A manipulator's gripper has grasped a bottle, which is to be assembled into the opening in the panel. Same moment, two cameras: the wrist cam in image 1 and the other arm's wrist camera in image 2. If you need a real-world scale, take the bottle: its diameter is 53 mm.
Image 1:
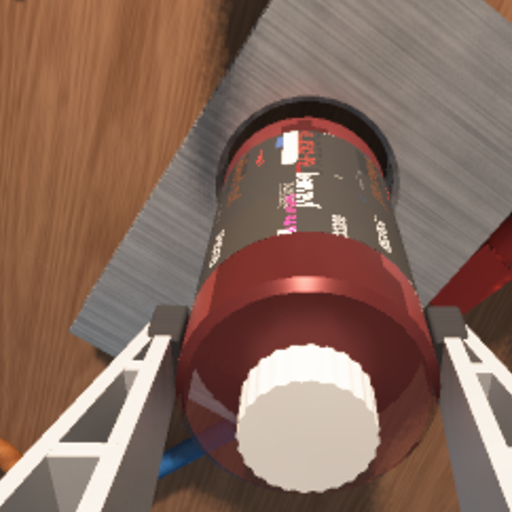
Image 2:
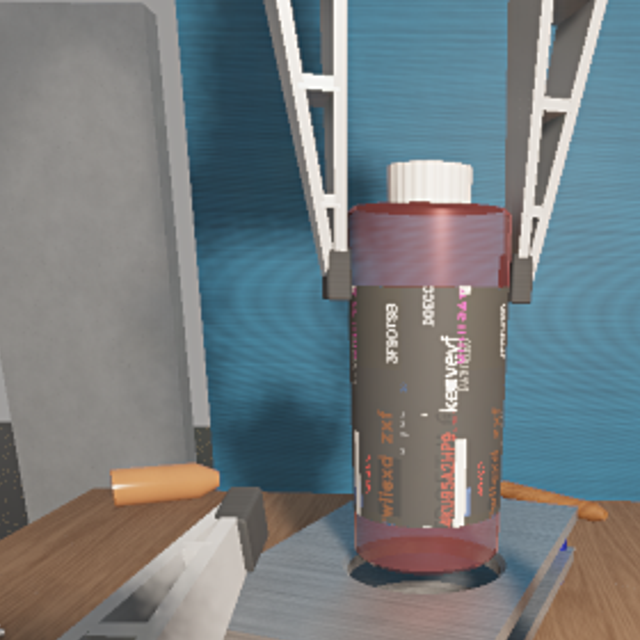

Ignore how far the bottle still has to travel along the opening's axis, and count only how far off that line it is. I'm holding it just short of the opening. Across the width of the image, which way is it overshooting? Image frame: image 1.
To the left.
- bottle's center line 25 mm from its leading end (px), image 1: (304, 227)
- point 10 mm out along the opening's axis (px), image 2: (424, 536)
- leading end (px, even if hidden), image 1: (303, 197)
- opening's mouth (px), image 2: (424, 561)
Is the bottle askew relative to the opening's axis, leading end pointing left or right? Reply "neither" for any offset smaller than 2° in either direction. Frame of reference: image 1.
neither
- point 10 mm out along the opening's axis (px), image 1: (307, 201)
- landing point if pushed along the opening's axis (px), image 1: (303, 193)
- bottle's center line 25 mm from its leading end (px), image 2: (427, 485)
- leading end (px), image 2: (426, 550)
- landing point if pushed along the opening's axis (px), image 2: (426, 560)
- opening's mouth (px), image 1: (307, 190)
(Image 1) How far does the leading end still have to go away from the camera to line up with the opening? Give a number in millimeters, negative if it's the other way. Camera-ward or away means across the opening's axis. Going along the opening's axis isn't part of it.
-1.0
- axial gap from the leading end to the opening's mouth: 4.0 mm
